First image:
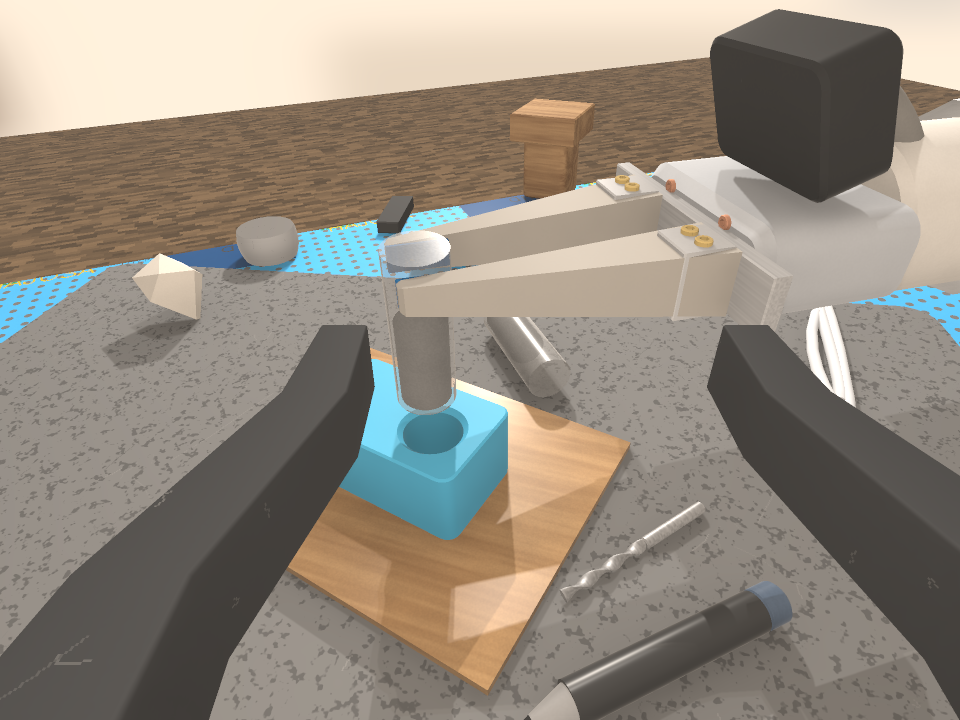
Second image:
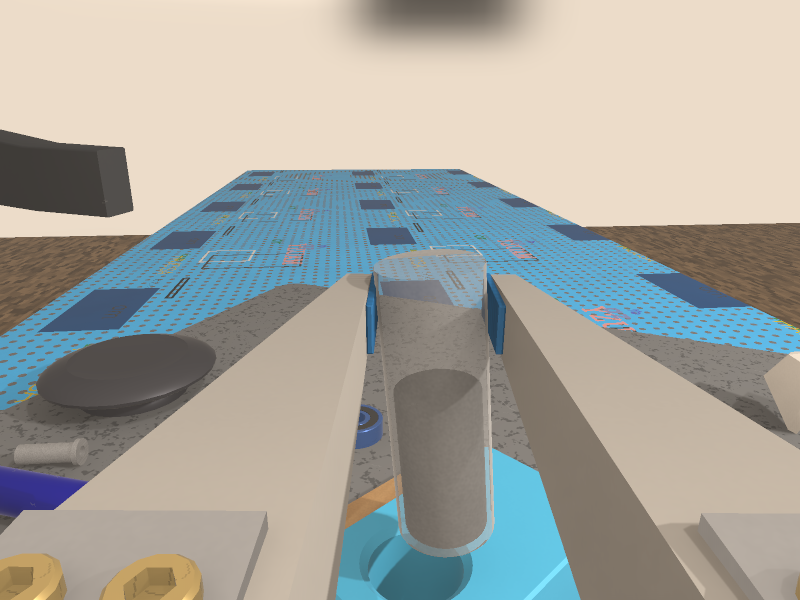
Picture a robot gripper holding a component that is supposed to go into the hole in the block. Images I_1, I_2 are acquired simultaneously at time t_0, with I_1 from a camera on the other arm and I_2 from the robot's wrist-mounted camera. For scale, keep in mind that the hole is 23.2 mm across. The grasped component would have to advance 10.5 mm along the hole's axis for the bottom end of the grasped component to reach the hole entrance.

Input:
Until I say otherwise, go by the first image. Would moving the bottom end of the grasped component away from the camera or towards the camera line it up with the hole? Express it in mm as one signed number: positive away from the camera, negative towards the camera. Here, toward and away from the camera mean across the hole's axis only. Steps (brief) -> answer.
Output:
The first image: bottom at (427, 395), hole at (432, 428)
The second image: bottom at (446, 524), hole at (415, 560)
Let g be the gap along the axis, d the offset away from the first image's camera, and s the offset to the right in the first image
s ≈ -0.9 mm
In the first image it looks 12.5 mm out along the axis: 0.74 g + 0.67 d = 12.5
In the second image it looks 7.0 mm across the axis (right is positive): 1.0 d - 0.09 s = 7.0
Solving: g = 10.6 mm, d = 6.9 mm
Final answer: -6.9
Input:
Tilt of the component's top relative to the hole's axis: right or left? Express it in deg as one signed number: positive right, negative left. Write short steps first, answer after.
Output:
Bottom at (427, 395)
50 mm back along its center line: (417, 284)
If it were straight, that would be at (414, 278)
The difference has a component of 2.0 px right
At about 3.08 px/mm, that's 2.0 / 3.08 = 0.6 mm
Its top leans asin(0.6 / 50) = 1° that way, so its bottom points left
Final answer: +1
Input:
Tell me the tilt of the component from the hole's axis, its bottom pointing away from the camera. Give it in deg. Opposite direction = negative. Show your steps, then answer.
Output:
If it were straight, the component would be seen about 51° from end-on
It's seen about 46° from end-on
Its top leans 51 - 46 = 5° towards the camera, so its bottom points away from the camera
Final answer: +5
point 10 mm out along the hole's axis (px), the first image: (430, 408)
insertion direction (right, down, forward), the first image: [0.03, 0.81, 0.59]
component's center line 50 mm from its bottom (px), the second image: (433, 326)
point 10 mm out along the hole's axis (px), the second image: (416, 526)
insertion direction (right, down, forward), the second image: [-0.01, 0.95, 0.32]
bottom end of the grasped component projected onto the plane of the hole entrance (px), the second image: (445, 560)
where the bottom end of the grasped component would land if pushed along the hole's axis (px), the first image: (429, 416)
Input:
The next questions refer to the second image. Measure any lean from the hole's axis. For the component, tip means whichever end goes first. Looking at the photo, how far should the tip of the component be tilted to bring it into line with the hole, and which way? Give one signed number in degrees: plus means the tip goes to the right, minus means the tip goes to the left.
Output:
-5°
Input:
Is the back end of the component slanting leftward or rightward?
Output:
It slants leftward.
